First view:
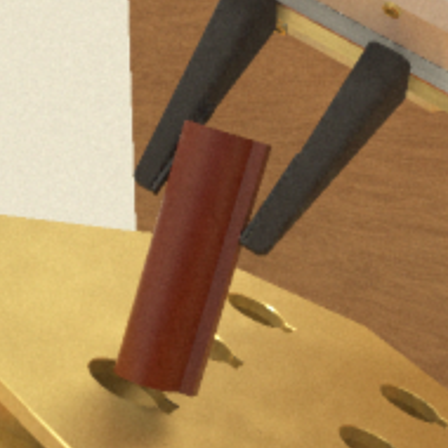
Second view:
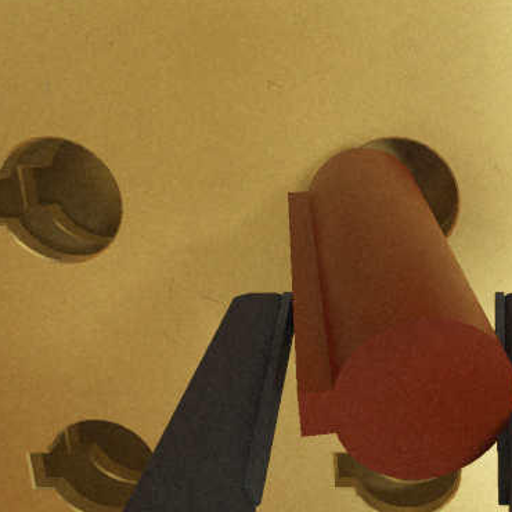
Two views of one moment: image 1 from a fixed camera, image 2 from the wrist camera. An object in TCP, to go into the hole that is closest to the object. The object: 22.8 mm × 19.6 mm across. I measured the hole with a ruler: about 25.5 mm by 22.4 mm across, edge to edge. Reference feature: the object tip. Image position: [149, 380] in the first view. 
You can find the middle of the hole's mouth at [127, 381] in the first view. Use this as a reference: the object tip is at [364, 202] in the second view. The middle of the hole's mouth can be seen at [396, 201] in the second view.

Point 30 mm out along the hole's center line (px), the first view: [175, 285]
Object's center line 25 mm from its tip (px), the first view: [176, 289]
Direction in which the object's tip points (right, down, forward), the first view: [-0.28, 0.94, 0.17]
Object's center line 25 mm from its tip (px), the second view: [380, 254]
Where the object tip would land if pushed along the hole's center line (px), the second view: [366, 198]
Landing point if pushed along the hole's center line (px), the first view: [143, 392]
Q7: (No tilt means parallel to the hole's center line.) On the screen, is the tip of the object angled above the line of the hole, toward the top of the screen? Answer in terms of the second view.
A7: Yes
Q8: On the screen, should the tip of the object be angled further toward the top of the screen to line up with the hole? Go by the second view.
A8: No
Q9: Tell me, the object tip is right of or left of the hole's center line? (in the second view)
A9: Left
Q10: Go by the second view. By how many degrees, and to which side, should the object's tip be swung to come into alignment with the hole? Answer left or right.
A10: 13 degrees, right
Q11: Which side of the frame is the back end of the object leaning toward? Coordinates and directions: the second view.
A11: Right
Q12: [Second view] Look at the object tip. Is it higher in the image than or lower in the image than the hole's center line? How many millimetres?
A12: 0.5 mm higher
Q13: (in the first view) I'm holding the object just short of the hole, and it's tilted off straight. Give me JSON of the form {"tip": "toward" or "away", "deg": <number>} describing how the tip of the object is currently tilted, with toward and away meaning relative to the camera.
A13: {"tip": "toward", "deg": 11}
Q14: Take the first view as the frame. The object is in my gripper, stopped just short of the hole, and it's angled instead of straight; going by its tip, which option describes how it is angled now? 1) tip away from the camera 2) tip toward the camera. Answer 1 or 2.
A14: 2
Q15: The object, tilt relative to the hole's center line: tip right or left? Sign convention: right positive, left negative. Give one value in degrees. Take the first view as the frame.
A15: 10
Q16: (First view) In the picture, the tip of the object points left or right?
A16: right
